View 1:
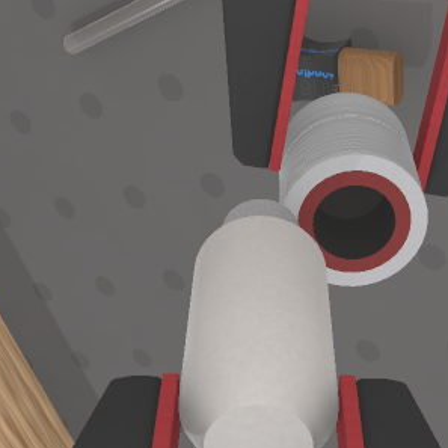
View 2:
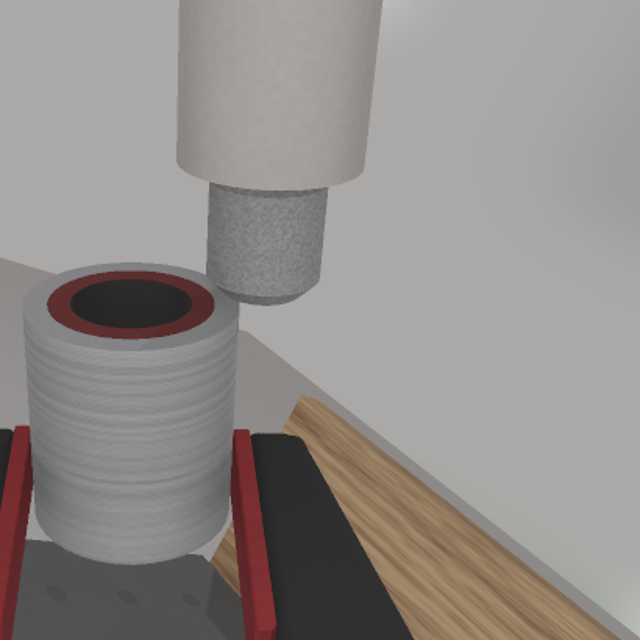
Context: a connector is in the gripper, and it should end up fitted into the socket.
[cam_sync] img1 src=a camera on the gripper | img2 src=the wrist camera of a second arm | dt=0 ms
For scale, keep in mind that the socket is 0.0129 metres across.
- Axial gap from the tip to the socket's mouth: 0.2 mm
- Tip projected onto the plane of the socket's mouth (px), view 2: [261, 290]
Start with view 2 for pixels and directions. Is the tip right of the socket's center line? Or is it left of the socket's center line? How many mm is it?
13.9 mm right
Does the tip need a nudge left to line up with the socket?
Yes
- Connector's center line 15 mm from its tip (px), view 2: [270, 151]
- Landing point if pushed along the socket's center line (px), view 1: [261, 228]
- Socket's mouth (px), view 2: [131, 302]
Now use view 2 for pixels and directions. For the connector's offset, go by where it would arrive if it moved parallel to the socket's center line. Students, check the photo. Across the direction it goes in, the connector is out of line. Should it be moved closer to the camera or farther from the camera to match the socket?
Closer
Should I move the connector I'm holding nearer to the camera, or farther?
I should move it nearer.
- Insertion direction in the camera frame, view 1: [-0.01, -0.57, 0.82]
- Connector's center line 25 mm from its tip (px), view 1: [259, 316]
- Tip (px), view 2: [261, 289]
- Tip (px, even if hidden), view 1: [261, 229]
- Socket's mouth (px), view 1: [354, 223]
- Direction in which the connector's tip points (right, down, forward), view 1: [-0.01, -0.57, 0.82]
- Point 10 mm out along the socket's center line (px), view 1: [358, 254]
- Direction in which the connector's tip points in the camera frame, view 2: [-0.01, 0.86, 0.50]
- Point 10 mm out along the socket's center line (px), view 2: [130, 211]
